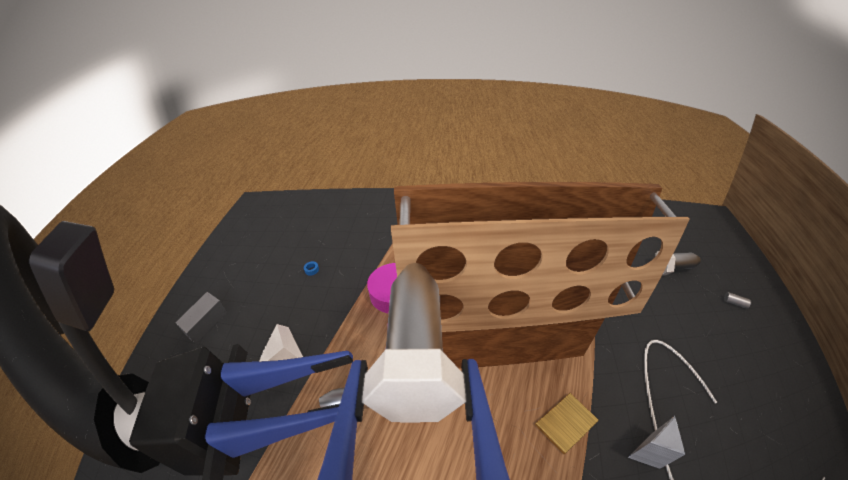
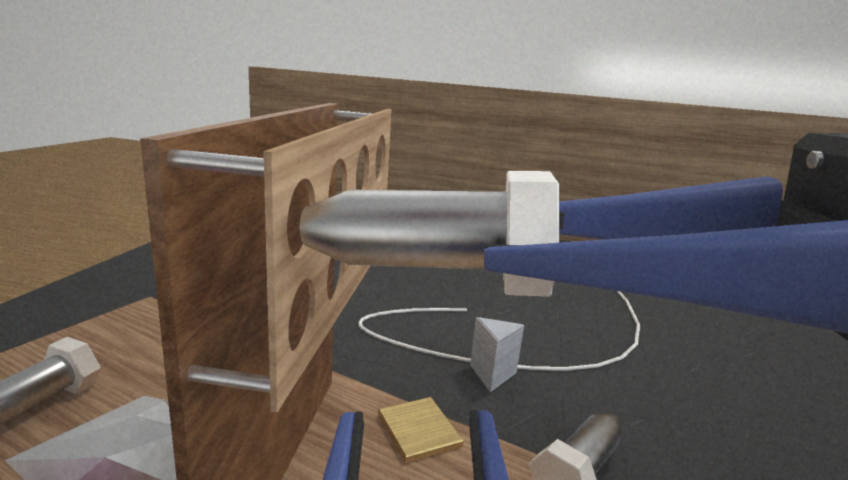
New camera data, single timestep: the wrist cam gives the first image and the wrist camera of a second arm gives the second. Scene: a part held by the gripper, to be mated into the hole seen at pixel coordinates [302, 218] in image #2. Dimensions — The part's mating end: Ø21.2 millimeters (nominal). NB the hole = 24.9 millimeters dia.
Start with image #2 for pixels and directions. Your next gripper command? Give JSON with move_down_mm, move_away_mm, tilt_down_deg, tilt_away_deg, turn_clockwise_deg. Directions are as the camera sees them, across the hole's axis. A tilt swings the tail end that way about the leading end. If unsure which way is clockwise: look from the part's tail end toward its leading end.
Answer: {"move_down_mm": -2.2, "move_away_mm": 12.5, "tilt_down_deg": 5, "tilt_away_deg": 2, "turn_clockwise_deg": 0}
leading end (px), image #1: (414, 272)
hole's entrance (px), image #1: (441, 265)
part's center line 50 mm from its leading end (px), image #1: (414, 360)
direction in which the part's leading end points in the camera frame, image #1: [0.00, -0.58, 0.81]
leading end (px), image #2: (307, 226)
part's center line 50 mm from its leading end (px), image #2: (483, 230)
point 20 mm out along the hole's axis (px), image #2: (365, 225)
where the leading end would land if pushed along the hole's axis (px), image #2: (286, 223)
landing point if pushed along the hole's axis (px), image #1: (414, 263)
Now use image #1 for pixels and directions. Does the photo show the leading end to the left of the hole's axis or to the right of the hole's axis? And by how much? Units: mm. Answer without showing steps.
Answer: left, 12.6 mm
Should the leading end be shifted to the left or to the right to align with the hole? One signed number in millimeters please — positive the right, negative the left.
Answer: 12.6
